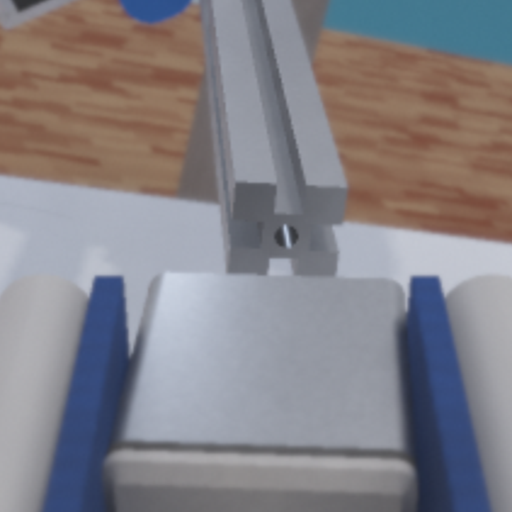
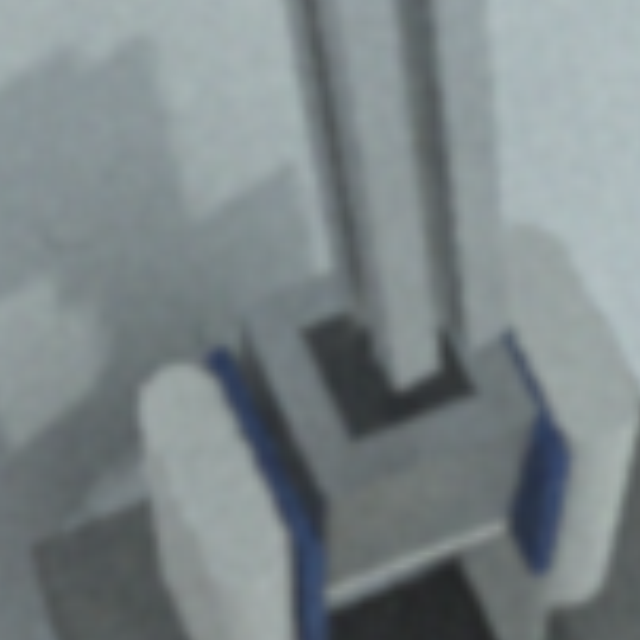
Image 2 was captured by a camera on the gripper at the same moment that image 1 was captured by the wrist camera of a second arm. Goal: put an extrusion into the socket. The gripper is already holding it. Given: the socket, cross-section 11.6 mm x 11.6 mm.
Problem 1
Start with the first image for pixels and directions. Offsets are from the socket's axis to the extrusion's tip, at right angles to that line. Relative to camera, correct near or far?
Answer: Far
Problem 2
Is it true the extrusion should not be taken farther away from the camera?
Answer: No
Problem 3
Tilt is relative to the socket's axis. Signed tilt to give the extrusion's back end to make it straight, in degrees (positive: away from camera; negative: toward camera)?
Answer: -2°
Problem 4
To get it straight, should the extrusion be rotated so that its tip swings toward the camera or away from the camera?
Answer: Away from the camera
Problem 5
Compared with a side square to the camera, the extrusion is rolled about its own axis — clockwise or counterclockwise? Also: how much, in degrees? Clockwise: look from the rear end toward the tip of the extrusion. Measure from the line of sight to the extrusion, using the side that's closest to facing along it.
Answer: 16 degrees counterclockwise
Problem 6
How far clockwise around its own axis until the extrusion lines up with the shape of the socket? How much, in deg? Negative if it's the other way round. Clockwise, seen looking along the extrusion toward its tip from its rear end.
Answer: 5
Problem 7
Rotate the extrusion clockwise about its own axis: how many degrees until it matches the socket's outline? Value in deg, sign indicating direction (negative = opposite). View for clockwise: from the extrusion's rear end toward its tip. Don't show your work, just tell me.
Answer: 5
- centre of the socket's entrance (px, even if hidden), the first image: (276, 382)
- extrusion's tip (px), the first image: (286, 236)
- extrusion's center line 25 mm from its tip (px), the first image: (265, 130)
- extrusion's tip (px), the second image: (423, 310)
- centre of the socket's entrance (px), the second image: (387, 361)
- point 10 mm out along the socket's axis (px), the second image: (395, 308)
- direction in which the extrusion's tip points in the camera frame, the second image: [0.23, 0.31, 0.92]
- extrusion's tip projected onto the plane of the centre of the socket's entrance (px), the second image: (407, 401)
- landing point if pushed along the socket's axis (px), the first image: (277, 339)
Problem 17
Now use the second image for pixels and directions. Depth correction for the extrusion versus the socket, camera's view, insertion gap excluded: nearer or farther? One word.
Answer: farther
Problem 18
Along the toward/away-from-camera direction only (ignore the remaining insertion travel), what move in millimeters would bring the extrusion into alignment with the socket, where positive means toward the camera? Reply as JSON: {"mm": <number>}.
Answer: {"mm": -3.4}
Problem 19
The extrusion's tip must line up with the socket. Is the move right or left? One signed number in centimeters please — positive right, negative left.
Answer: -0.22
